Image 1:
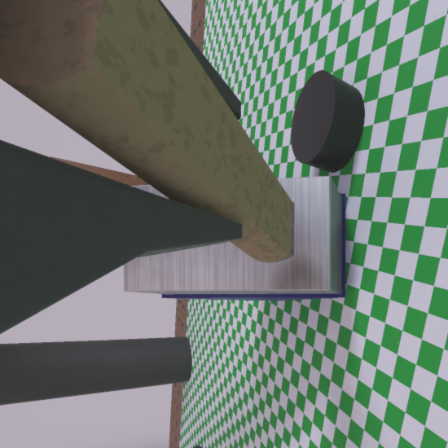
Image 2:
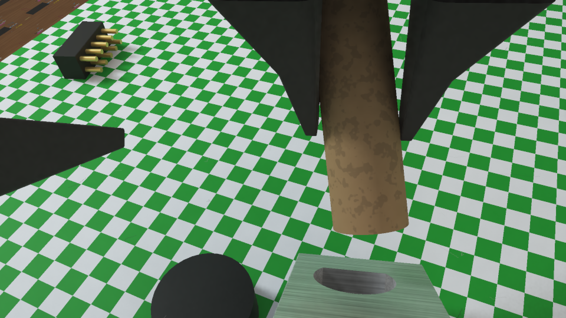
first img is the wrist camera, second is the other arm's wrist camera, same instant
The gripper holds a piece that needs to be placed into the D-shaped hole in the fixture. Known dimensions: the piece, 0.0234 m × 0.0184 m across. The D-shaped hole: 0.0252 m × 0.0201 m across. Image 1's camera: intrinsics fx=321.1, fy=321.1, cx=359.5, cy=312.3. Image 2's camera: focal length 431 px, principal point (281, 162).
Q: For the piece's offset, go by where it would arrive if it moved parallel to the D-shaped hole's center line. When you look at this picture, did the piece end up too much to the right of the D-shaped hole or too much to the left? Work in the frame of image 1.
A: right
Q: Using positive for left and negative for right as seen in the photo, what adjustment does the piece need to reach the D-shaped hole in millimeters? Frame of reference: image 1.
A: +5.2 mm
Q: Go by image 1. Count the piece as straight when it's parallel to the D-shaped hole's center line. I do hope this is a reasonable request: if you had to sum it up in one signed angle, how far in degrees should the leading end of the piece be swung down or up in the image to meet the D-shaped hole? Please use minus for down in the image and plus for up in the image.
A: +9.3°
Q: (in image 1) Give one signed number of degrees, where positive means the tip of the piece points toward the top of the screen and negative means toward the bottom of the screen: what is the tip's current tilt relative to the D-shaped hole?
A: -9.3
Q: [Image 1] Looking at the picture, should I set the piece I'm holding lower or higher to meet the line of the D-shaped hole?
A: higher
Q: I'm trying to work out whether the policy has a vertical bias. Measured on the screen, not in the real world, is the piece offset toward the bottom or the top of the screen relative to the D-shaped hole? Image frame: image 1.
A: Bottom
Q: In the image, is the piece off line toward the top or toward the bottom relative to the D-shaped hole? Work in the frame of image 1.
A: Toward the bottom
